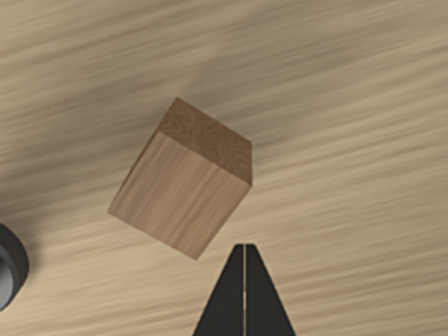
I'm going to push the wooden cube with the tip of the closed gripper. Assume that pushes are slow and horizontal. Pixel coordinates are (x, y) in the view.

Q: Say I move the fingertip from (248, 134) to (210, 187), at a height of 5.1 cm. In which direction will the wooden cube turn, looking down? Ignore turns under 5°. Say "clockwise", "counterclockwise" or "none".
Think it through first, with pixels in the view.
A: In the view, it goes mostly down.
The center of mass is at (186, 173). Projected to the push's height, it's at (181, 188).
The push's line passes right of the center of mass.
Pushing down, right of the center of mass, turns it clockwise.
Answer: clockwise
